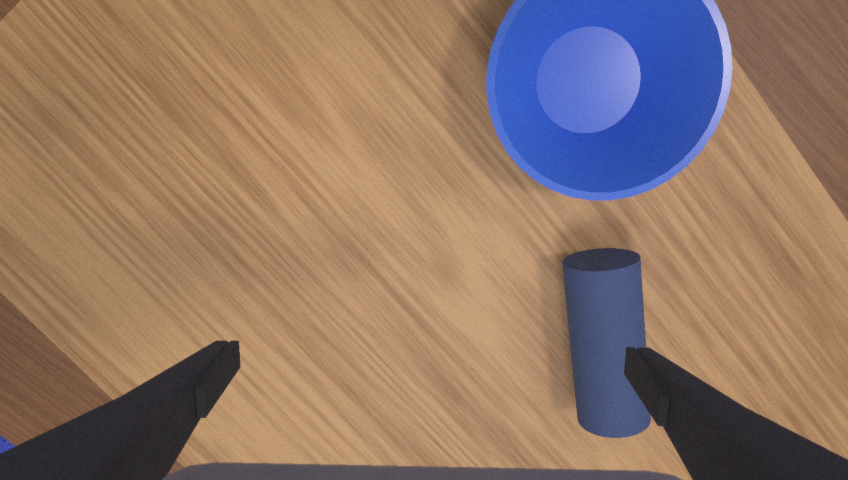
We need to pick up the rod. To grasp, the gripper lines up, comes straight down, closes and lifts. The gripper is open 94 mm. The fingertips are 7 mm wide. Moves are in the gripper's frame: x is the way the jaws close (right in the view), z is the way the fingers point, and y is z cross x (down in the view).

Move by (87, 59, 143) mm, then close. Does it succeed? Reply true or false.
true

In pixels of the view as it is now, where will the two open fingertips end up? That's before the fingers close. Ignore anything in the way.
(512, 343) and (704, 346)

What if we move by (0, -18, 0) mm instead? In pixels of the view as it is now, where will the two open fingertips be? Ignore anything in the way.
(235, 285) and (631, 291)

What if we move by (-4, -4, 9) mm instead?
(234, 324) and (600, 330)
